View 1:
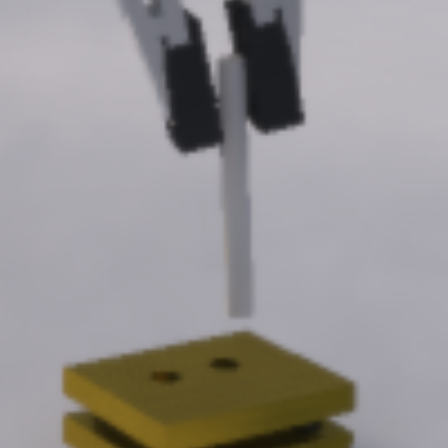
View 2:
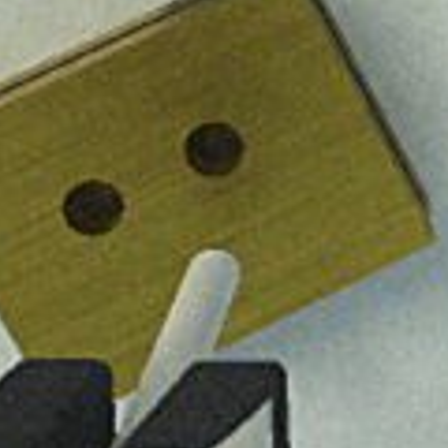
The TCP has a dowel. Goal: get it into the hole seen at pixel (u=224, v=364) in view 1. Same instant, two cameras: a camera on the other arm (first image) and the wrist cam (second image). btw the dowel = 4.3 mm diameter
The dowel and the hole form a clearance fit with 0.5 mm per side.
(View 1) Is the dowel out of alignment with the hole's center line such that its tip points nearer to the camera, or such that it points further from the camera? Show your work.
If it were straight, the dowel would be seen about 71° from end-on
It's seen about 65° from end-on
Its rear end leans 71 - 65 = 6° nearer to the camera, so its tip points further from the camera
Final answer: Further
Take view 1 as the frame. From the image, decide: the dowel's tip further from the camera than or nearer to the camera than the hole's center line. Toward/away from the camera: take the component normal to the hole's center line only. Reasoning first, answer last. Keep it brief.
View 1: tip at (240, 313), hole at (224, 364)
View 2: tip at (214, 272), hole at (214, 149)
Let g be the gap along the axis, d the offset away from view 1's camera, and s the offset to the right in view 1
s ≈ 2.2 mm
In view 1 it looks 8.2 mm out along the axis: 0.94 g + 0.35 d = 8.2
In view 2 it looks 10.3 mm out along the axis: 0.28 g - 0.96 d - 0.07 s = 10.3
Solving: g = 11.5 mm, d = -7.5 mm
Final answer: Nearer
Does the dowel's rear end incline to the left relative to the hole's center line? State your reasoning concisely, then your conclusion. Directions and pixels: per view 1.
Tip at (240, 313)
30 mm back along its center line: (233, 136)
If it were straight, that would be at (248, 130)
The difference has a component of 14.7 px to the left
At about 6.49 px/mm, that's 14.7 / 6.49 = 2.3 mm
Its rear end leans asin(2.3 / 30) = 4° that way, so its tip points to the right
Final answer: Yes
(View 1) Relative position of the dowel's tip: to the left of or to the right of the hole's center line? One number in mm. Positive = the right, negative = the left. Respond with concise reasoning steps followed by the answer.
Tip at (240, 313), hole at (224, 364)
Gap along the axis ≈ 11.6 mm
Pushed straight in, it lands at (237, 381)
Its miss has a component of 13.4 px to the right
Scale that way ≈ 6.12 px/mm
Offset = 13.4 / 6.12 = 2.2 mm
Final answer: +2.2
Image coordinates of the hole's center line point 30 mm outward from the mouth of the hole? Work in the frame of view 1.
(232, 189)
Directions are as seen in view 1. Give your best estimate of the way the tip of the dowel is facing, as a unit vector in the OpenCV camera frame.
[0.07, 0.92, 0.39]
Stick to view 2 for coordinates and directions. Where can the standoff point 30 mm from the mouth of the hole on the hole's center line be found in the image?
(186, 255)
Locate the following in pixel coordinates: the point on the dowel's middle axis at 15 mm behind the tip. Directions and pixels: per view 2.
(183, 350)
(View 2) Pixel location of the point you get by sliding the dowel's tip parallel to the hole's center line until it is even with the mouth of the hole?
(223, 230)
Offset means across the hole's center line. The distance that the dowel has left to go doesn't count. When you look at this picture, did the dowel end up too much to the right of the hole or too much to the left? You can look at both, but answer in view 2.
right
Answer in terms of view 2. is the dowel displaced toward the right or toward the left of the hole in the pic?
toward the right
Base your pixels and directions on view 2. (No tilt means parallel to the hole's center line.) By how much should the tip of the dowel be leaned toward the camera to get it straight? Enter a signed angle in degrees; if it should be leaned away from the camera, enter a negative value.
-6°
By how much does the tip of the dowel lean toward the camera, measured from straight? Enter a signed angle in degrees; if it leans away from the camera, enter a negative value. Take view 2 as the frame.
6°
